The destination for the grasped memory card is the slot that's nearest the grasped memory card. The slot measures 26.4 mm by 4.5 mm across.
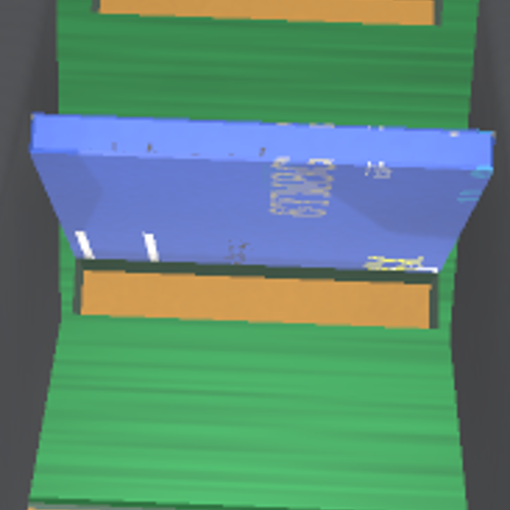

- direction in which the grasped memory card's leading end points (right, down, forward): [0.01, 0.29, 0.96]
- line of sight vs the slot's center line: 9°
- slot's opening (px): [256, 290]
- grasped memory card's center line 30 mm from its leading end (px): [261, 149]
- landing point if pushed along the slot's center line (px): [256, 283]
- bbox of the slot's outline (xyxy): [72, 252, 439, 328]
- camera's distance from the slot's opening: 15.5 cm
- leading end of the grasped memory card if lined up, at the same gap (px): [257, 257]
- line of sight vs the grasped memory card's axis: 10°
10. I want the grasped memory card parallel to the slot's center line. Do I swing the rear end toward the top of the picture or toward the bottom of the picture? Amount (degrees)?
0°
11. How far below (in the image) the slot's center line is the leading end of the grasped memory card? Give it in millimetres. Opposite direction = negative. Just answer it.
0
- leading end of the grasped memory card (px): [257, 249]
